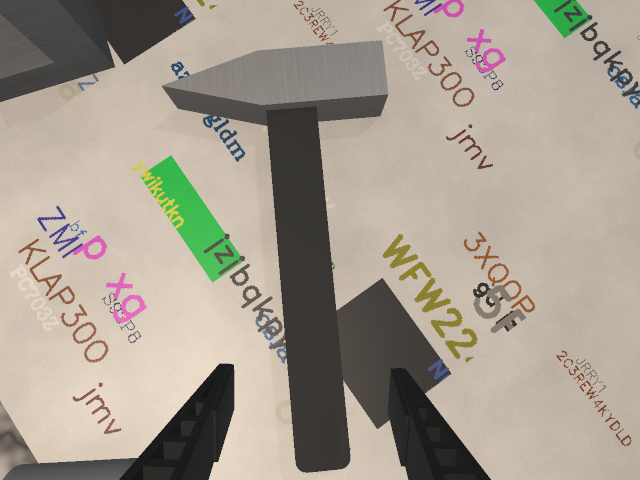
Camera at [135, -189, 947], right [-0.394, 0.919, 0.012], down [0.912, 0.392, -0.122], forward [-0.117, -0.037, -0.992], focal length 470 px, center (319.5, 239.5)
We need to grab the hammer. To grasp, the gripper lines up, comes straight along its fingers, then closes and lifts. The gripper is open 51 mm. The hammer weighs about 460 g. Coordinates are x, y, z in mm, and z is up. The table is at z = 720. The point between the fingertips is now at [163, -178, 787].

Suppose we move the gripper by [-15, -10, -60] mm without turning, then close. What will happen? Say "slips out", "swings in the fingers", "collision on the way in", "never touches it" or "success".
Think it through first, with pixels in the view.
Open fingertips: [250, 321] and [361, 324]
Their height above the table: 7 mm
Way in: clear.
The fingers overlap it by 16 mm from their tips.
Width at the pads: 25 mm
Once gripped, the pads press on it about 5° from head-on.
Weight: about 460 g
Center of mass: [297, 105]
That's more twist than the pads can resist.
Answer: swings in the fingers
